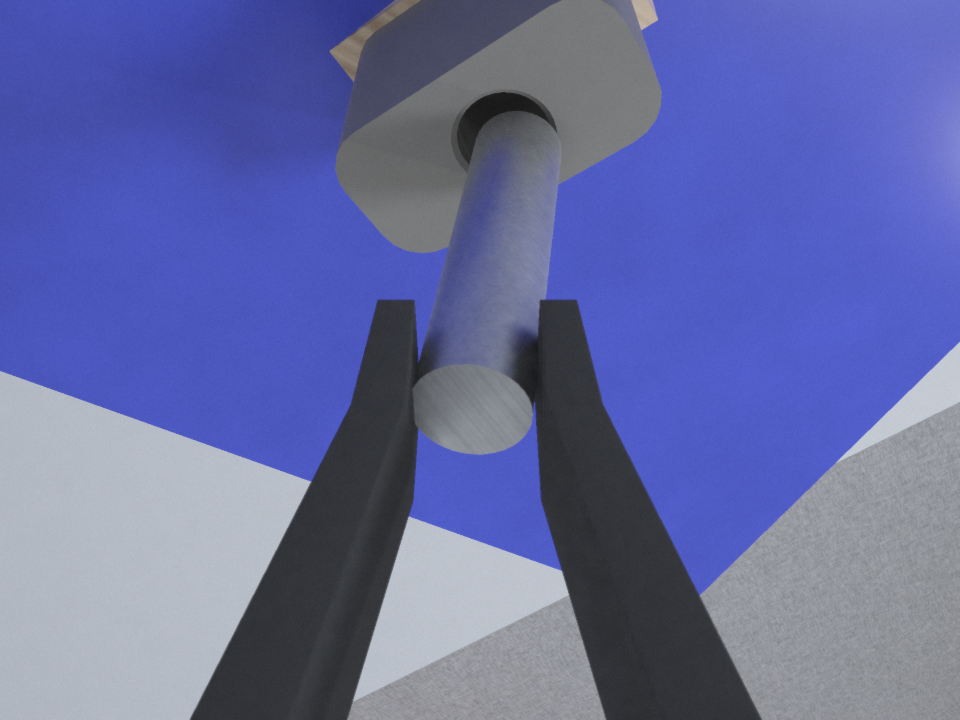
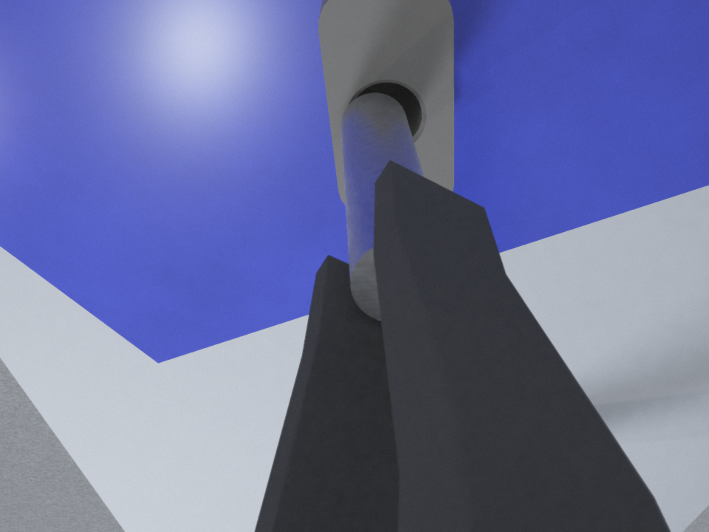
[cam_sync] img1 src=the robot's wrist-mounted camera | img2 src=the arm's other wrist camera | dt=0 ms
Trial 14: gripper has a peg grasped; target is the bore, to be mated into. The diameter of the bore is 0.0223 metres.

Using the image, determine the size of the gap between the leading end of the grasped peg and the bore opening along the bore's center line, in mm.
1.4
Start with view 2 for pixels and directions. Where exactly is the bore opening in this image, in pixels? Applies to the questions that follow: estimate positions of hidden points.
(386, 118)
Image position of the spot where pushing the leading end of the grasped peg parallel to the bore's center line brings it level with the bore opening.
(374, 123)
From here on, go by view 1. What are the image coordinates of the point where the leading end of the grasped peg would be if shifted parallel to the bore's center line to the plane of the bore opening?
(517, 148)
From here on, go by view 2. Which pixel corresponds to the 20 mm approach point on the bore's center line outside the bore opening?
(387, 149)
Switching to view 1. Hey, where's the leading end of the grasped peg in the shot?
(518, 151)
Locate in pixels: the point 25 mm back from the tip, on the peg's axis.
(507, 207)
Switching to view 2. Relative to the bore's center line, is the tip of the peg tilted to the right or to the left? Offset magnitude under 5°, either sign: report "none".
none
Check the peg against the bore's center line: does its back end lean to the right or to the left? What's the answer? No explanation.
right
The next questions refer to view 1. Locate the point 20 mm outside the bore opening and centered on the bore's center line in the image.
(505, 183)
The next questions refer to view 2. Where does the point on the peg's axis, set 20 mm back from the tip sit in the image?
(378, 150)
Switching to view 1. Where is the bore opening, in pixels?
(504, 139)
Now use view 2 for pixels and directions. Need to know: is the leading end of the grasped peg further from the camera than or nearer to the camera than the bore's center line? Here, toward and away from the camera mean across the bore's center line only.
further
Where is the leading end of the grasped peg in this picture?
(374, 125)
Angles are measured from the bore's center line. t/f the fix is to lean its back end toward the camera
false
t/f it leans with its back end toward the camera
true
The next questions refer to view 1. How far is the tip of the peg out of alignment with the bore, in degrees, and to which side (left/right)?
7 degrees, right
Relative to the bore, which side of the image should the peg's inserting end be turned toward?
Left
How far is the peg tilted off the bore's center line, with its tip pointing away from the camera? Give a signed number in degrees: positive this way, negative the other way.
+1
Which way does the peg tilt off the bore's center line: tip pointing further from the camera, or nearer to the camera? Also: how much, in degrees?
1° further
